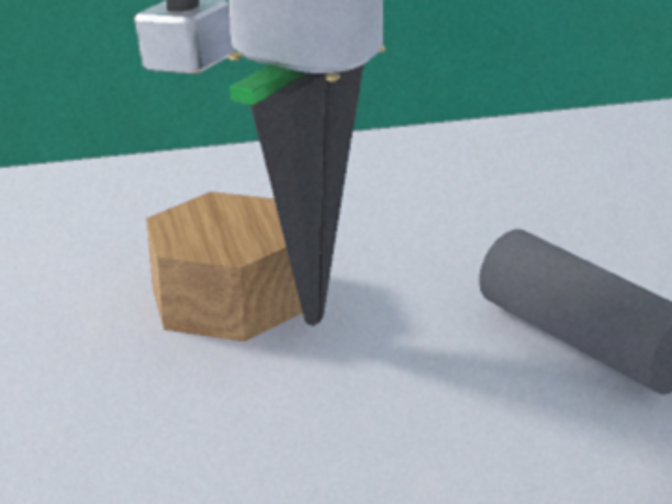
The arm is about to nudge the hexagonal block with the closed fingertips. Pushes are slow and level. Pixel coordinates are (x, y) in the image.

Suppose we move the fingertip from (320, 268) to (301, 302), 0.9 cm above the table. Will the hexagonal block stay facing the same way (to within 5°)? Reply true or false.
false
